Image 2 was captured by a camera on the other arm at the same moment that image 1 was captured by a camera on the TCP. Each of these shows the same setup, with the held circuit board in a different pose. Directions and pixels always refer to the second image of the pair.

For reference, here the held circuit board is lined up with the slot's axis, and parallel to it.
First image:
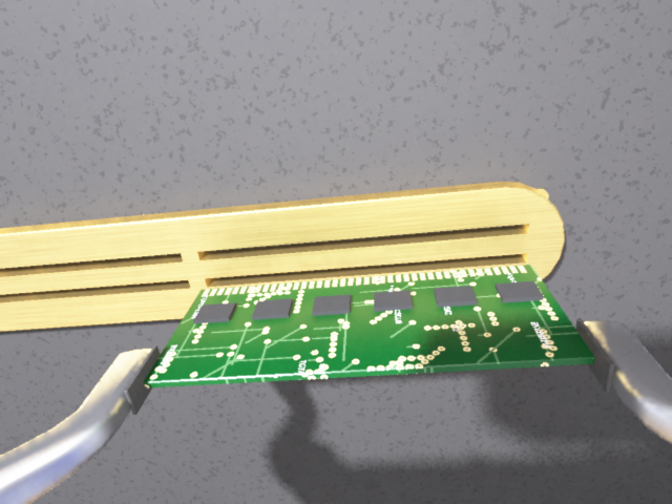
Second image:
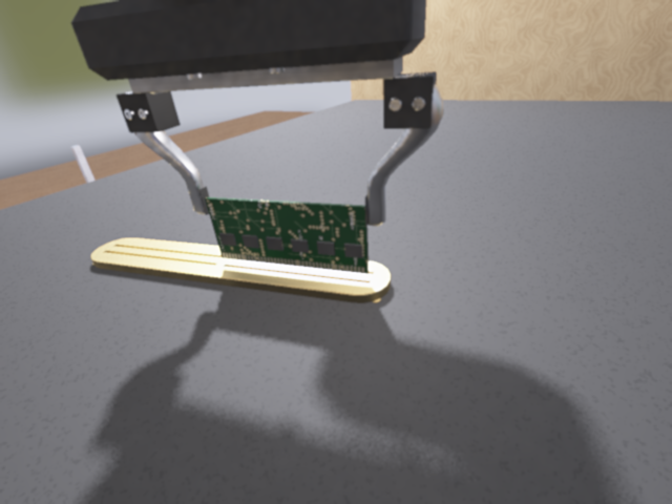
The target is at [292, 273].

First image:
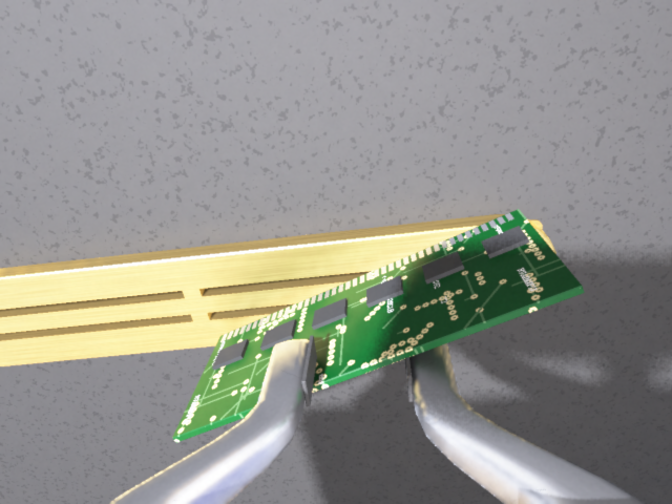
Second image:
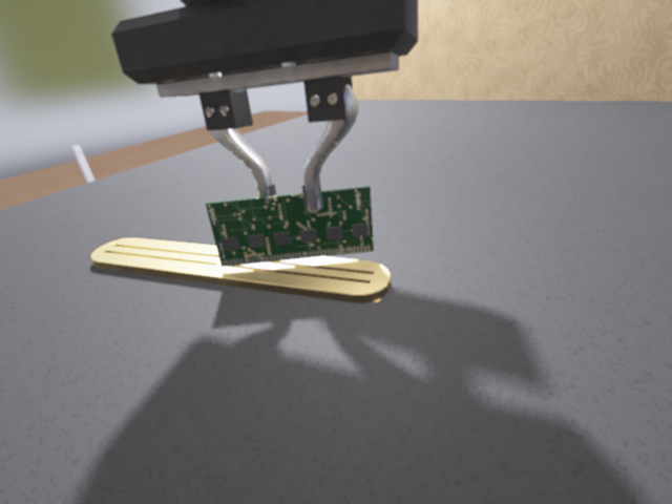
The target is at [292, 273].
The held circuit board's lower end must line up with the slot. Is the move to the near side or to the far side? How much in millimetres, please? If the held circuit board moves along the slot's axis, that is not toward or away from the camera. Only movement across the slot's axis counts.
8.4 mm to the near side
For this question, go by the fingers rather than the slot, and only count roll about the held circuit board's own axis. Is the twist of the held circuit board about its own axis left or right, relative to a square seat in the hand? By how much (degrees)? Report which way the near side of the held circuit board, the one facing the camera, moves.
20.8 degrees right
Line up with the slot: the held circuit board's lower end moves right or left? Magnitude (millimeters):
4.2 mm left
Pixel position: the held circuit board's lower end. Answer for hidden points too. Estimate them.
[297, 258]
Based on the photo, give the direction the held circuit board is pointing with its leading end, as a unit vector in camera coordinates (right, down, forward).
[0.09, 0.91, 0.40]

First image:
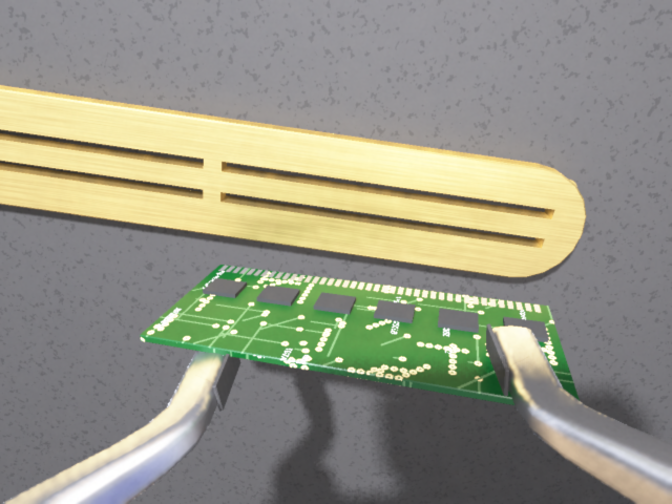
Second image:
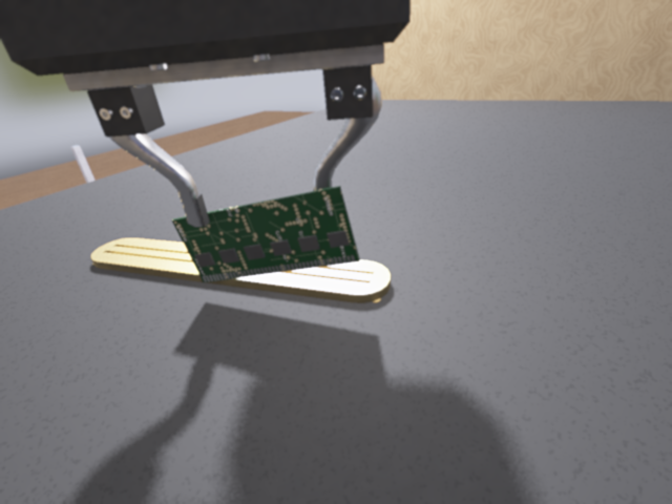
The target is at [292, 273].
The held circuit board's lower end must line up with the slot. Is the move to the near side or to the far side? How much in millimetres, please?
12.3 mm to the far side
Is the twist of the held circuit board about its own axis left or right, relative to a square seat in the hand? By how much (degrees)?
7.6 degrees left
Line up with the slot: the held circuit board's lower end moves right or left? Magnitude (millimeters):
7.7 mm right
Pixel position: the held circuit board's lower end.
[276, 272]
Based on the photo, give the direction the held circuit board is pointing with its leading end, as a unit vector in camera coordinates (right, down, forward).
[0.26, 0.86, 0.43]

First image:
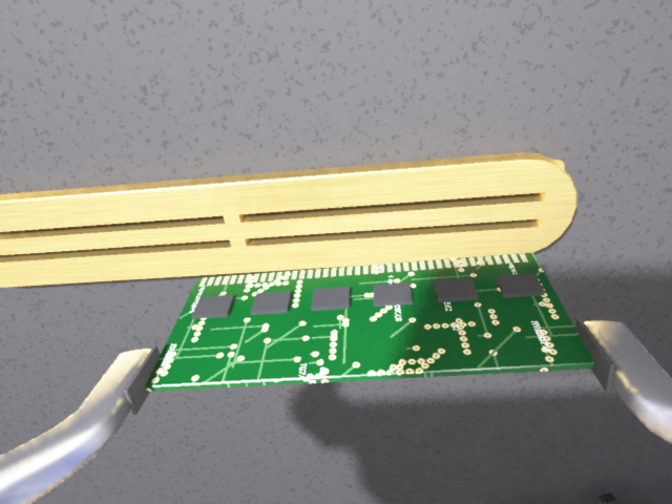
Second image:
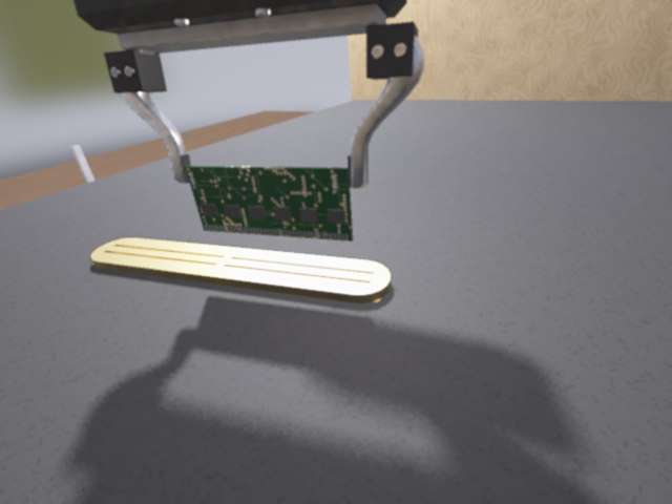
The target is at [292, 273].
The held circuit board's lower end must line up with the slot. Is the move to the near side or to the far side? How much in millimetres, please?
6.5 mm to the near side
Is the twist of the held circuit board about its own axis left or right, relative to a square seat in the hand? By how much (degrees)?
0.0 degrees
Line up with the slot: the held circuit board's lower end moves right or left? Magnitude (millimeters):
5.9 mm right
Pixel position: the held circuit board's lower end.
[274, 235]
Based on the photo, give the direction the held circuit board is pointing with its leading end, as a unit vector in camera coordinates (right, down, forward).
[0.08, 0.86, 0.50]

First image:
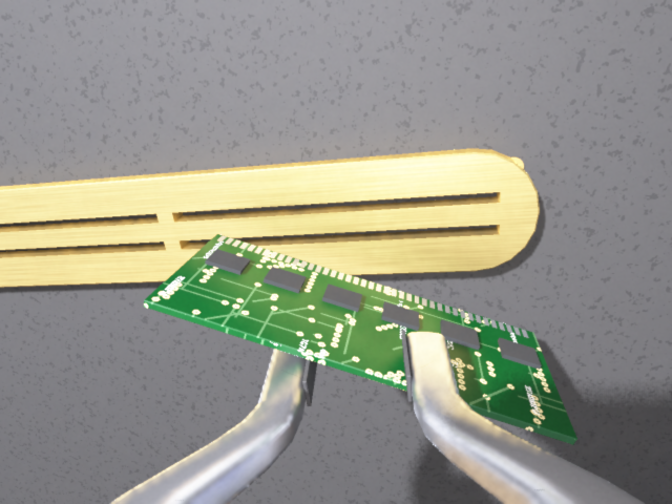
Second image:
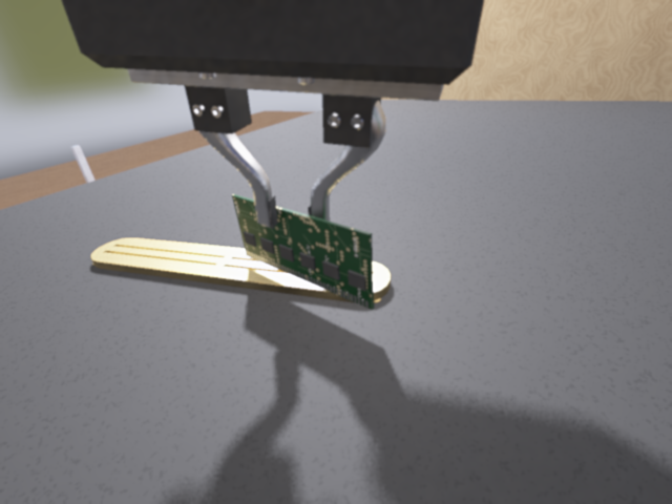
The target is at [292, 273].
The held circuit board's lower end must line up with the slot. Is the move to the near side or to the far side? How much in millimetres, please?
15.2 mm to the far side
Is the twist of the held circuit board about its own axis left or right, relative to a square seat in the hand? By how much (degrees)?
21.5 degrees left
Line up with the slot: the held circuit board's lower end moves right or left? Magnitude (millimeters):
4.3 mm left
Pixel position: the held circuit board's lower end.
[301, 278]
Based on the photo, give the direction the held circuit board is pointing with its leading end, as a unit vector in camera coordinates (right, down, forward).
[0.08, 0.86, 0.50]

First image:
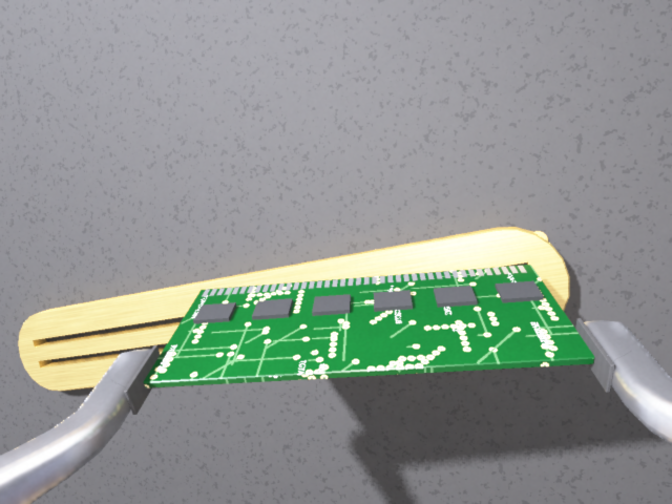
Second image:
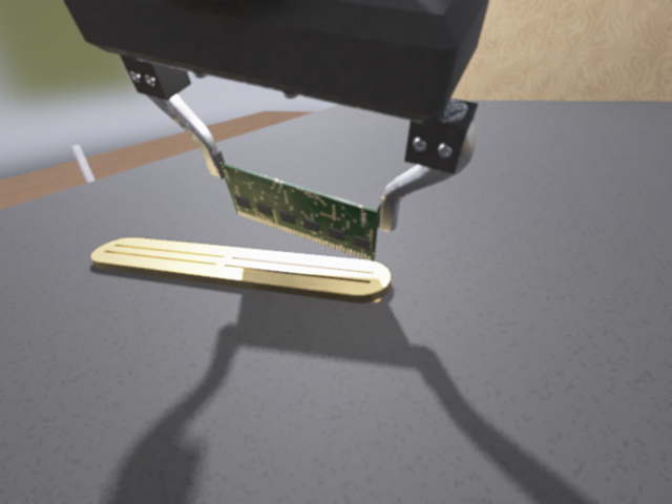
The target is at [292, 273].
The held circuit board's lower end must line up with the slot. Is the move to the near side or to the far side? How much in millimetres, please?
12.0 mm to the near side
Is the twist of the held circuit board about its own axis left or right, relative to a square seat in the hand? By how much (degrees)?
0.0 degrees
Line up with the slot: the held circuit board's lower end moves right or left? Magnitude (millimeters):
8.3 mm left
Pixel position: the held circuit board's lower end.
[301, 236]
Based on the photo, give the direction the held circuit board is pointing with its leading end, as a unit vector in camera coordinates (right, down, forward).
[0.03, 0.62, 0.79]
